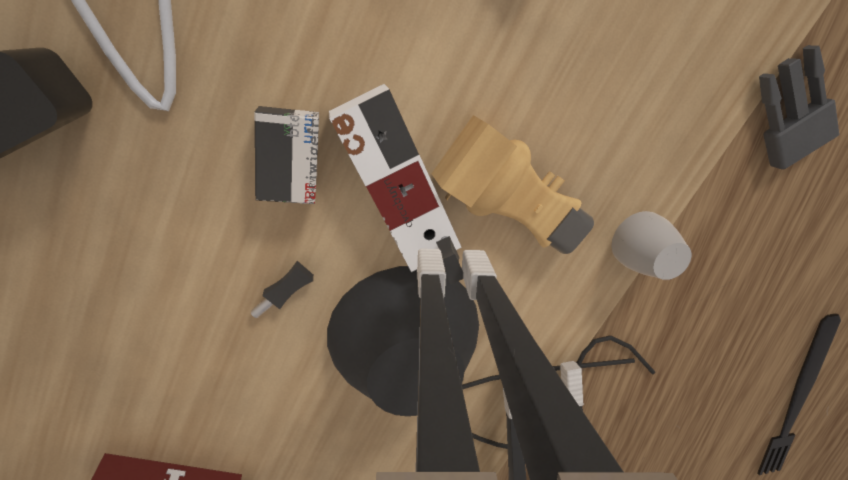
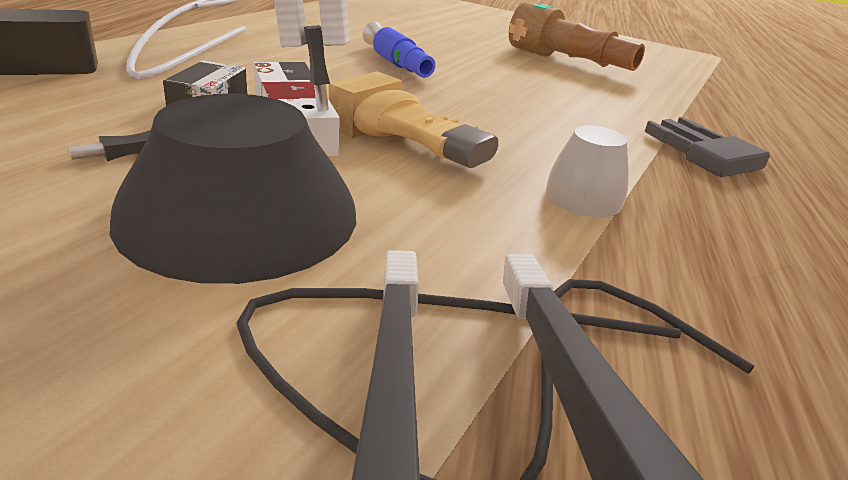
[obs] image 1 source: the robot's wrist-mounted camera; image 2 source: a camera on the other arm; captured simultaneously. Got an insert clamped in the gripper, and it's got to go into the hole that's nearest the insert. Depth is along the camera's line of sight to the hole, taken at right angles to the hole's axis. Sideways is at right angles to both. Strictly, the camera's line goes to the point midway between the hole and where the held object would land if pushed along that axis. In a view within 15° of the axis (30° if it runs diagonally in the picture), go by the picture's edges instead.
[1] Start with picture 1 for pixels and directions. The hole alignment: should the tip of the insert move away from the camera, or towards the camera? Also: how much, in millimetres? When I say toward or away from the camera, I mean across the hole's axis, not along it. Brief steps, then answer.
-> Picture 1: leading end at (445, 240), hole at (429, 234)
Picture 2: leading end at (323, 110), hole at (308, 106)
Let g be the gap along the axis, d the offset away from picture 1's camera, and s the offset to the right in picture 1
s ≈ 4.7 mm
In picture 1 it looks 5.4 mm out along the axis: 0.45 g + 0.89 d - 0.02 s = 5.4
In picture 2 it looks -1.1 mm out along the axis: 0.94 g - 0.34 d + 0.08 s = -1.1
Solving: g = 0.6 mm, d = 5.9 mm
Answer: towards, 5.9 mm

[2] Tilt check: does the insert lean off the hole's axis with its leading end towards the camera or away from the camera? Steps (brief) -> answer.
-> If it were straight, the insert would be seen about 29° from end-on
It's seen about 20° from end-on
Its tail end leans 29 - 20 = 9° towards the camera, so its leading end points away from the camera
Answer: away
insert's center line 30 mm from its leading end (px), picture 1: (452, 267)
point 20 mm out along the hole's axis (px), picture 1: (440, 255)
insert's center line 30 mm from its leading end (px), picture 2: (313, 30)
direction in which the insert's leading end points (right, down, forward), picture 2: [0.05, 0.90, 0.43]
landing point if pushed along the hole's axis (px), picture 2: (323, 111)
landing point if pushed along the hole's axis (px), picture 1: (445, 240)

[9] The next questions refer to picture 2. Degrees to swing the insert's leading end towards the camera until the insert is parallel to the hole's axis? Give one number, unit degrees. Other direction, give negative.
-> -8

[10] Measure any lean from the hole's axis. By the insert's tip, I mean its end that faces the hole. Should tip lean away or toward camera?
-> away

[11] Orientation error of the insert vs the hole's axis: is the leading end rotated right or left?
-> right

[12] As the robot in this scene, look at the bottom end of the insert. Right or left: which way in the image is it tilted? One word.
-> right
